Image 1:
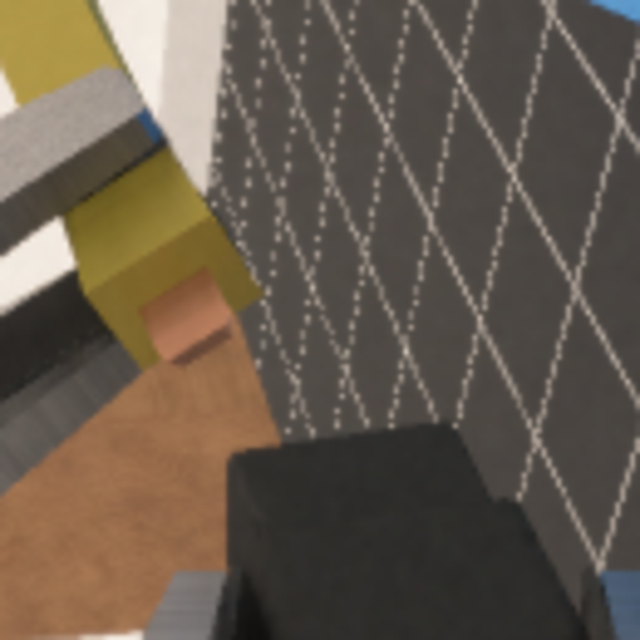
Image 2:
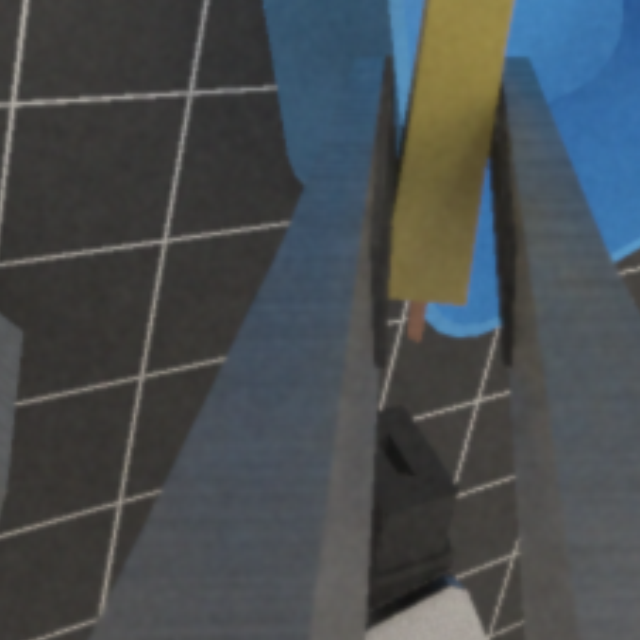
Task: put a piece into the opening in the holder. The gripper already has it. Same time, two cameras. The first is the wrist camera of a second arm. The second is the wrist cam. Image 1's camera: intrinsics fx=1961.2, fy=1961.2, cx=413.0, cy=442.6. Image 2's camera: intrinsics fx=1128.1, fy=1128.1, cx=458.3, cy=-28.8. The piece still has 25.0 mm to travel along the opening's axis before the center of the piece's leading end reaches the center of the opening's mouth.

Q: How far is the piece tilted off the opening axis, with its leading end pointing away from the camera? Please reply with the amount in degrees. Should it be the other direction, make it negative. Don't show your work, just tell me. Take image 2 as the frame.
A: 4

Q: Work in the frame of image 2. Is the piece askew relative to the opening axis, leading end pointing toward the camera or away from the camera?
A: Away

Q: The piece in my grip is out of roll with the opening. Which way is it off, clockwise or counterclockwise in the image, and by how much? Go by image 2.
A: Clockwise, by 29°.

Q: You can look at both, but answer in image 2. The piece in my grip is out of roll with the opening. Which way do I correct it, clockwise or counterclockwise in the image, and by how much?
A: Counterclockwise, by 29°.

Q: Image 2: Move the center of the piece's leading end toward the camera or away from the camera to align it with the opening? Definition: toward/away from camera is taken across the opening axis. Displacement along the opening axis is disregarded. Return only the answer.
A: Away

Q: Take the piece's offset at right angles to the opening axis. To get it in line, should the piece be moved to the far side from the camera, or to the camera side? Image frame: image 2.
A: To the far side from the camera, 6.1 mm.

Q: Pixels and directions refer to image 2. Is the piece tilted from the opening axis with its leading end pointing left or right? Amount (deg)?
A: Right, 3 degrees

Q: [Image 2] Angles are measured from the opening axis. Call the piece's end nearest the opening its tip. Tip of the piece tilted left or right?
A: Right
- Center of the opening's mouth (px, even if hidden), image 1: (339, 494)
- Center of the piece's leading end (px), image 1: (202, 347)
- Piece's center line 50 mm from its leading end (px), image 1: (75, 88)
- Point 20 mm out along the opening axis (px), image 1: (269, 330)
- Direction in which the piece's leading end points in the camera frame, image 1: [0.34, 0.56, -0.76]
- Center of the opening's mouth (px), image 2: (394, 456)
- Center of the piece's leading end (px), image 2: (413, 324)
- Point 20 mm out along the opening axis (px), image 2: (423, 330)
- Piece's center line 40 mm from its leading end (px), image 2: (463, 22)
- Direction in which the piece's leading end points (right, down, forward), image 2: [-0.15, 0.91, 0.39]
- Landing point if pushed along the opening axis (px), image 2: (376, 488)
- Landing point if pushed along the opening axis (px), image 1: (281, 552)
